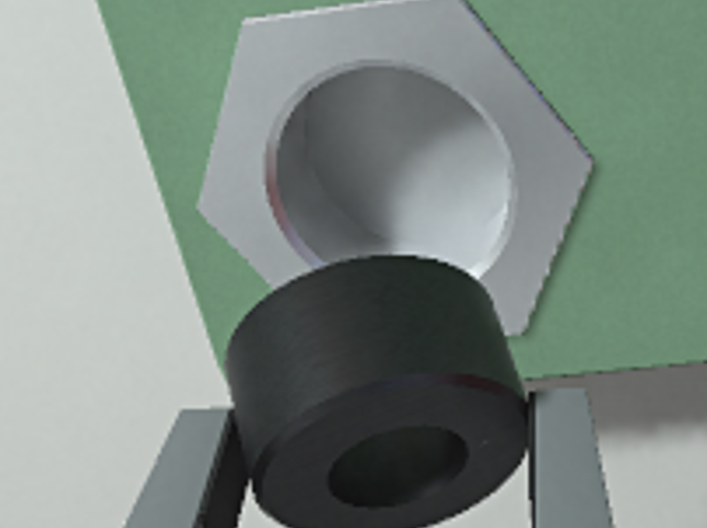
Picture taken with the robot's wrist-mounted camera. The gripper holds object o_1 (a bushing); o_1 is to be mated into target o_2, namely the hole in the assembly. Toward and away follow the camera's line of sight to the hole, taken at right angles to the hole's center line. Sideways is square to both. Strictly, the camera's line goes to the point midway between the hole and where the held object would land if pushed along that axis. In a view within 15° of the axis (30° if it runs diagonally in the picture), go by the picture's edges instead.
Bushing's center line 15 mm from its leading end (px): (393, 450)
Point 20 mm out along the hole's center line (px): (360, 245)
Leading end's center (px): (364, 348)
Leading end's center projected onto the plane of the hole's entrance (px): (420, 221)
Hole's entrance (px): (390, 187)

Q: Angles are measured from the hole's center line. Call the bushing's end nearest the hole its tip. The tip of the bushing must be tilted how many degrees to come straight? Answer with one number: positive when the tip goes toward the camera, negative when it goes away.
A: -14.2°
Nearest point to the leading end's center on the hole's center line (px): (326, 309)
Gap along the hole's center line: 38.6 mm

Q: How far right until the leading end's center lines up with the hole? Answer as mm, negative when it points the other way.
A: -5.8

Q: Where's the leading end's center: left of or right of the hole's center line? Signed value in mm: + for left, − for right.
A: -5.8
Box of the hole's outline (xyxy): [274, 69, 507, 295]
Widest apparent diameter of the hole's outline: 243 px
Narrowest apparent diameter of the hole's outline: 216 px
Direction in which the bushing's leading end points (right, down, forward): [-0.30, -0.83, 0.47]
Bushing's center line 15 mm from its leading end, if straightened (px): (335, 411)

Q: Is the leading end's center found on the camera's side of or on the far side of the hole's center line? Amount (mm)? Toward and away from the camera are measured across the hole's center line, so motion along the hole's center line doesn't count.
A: Far side, 2.6 mm

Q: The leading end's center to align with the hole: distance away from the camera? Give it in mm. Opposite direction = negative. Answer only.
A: -2.6

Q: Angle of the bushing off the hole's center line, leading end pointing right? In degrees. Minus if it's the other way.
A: -31.5

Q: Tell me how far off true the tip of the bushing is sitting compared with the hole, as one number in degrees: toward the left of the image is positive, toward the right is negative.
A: 31.5°
